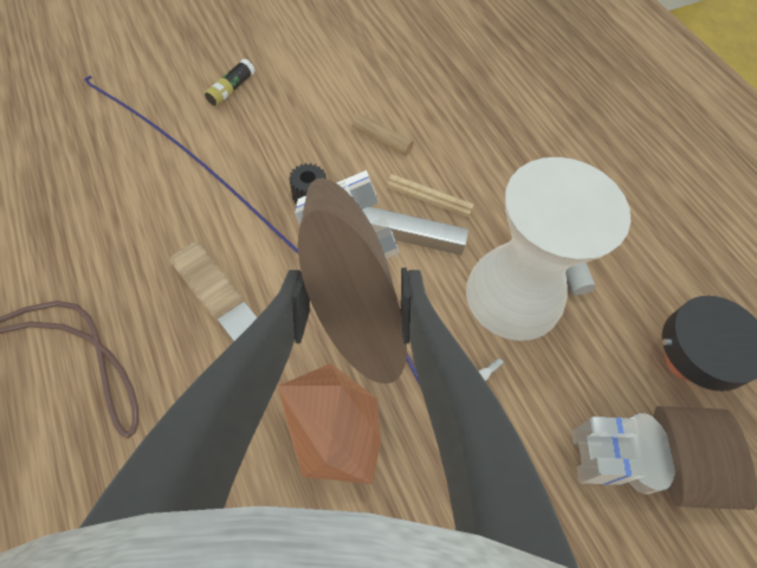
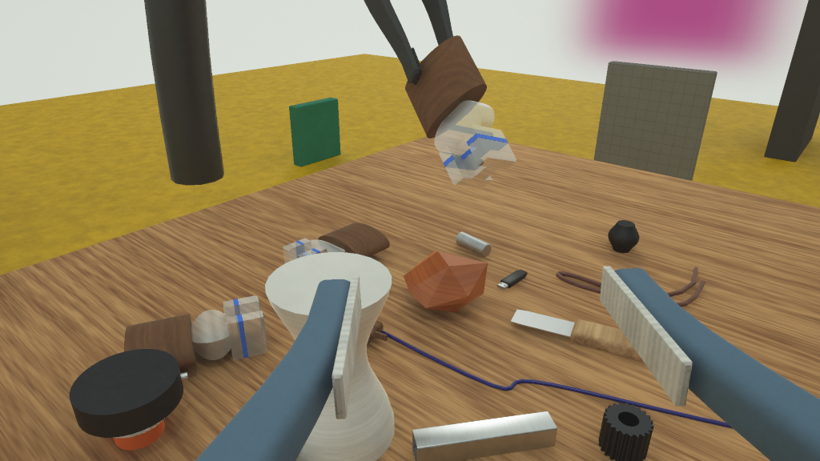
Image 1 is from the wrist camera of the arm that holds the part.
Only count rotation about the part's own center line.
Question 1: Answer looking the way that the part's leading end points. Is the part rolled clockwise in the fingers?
No
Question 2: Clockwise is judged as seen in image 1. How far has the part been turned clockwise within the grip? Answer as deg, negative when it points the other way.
-22
